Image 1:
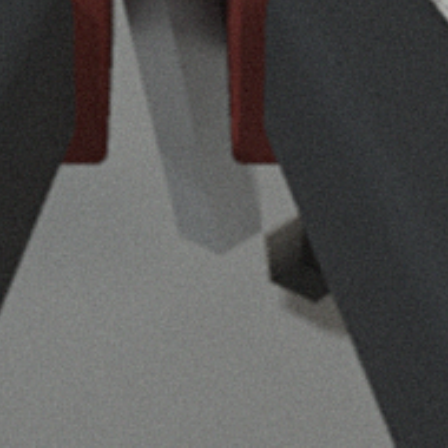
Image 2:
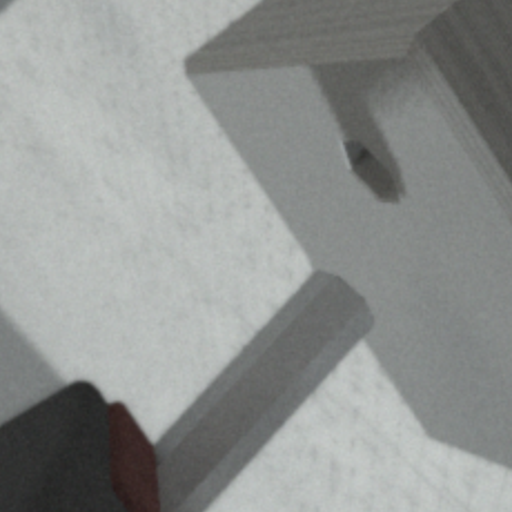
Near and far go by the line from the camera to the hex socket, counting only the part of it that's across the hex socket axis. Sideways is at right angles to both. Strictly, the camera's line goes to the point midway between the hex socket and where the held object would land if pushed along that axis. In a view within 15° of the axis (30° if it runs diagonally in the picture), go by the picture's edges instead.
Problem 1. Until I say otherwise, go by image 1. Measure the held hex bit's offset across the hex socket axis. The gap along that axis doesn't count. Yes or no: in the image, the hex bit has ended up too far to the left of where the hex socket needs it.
Yes
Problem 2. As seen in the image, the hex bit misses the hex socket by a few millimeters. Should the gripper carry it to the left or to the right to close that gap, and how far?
To the right, 8 mm
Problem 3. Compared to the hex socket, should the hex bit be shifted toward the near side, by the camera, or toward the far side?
Toward the far side, 2 mm.
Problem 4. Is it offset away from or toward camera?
Toward
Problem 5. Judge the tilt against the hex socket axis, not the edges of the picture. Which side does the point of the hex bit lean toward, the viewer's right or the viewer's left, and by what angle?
The viewer's right, 7°
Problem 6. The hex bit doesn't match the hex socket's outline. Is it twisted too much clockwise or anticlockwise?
clockwise
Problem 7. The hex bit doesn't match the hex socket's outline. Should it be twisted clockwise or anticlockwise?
anticlockwise
